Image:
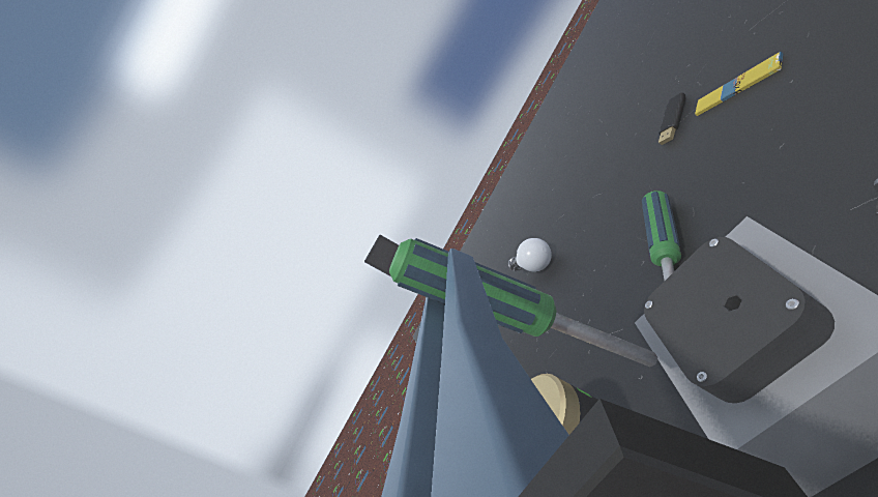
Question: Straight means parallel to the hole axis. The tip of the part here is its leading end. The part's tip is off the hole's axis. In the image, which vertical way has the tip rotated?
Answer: Up
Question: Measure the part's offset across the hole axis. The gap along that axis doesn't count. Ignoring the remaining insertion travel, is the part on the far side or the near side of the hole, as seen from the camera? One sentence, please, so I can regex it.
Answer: It is on the far side.
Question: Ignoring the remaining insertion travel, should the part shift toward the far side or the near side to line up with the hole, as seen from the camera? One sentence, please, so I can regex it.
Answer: It should shift toward the near side.
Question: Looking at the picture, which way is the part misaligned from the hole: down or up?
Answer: Down
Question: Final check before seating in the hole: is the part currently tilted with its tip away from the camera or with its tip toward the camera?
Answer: It is tilted with its tip 2.2° toward the camera.
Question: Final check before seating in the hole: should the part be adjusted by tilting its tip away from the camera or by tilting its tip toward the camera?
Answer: It should be adjusted by tilting its tip 2.2° away from the camera.
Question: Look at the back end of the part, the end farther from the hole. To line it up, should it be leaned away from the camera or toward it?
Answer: Toward it
